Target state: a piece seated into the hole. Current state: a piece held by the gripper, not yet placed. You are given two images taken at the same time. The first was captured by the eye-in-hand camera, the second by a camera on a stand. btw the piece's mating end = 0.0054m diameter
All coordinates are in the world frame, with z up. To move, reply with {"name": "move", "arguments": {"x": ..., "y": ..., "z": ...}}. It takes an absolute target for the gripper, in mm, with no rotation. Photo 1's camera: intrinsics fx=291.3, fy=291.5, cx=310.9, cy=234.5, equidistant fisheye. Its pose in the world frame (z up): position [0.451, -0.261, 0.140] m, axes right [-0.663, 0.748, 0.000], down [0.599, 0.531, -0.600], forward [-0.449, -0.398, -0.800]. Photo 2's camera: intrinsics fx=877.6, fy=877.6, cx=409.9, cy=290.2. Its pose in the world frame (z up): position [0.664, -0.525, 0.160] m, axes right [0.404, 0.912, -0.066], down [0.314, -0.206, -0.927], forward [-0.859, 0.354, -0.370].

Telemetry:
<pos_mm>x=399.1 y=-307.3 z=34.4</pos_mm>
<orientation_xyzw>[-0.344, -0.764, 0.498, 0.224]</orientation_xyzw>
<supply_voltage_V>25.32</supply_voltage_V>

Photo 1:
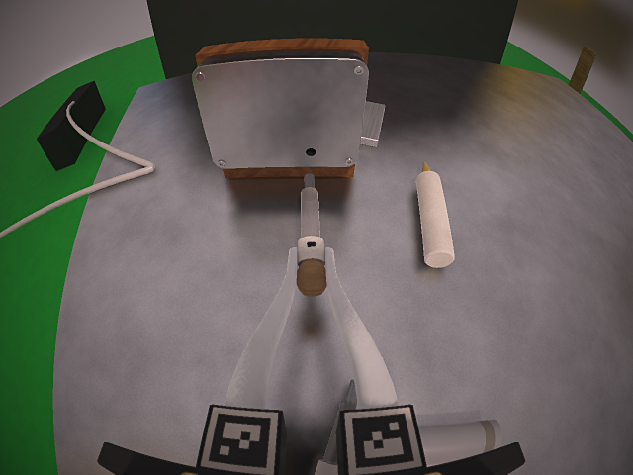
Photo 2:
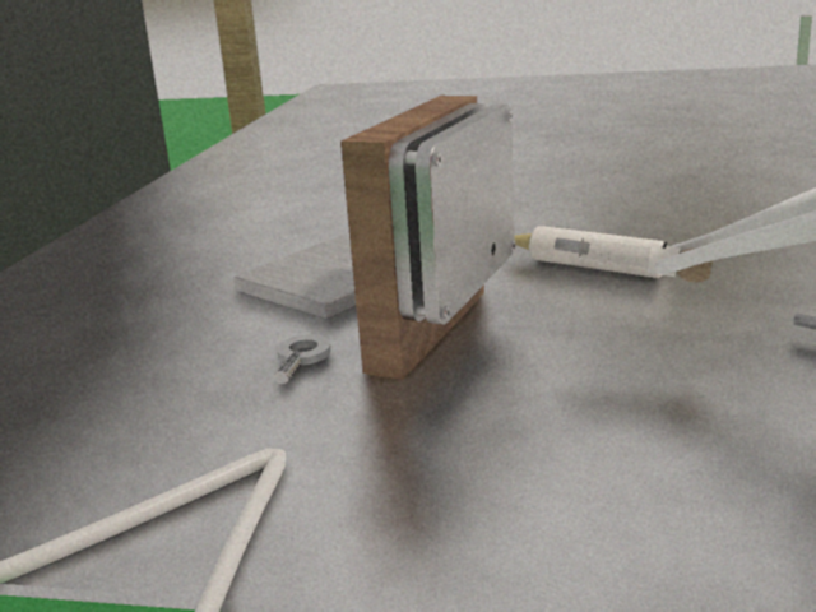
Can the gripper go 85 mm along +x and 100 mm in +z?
{"name": "move", "arguments": {"x": 484.1, "y": -307.3, "z": 134.4}}
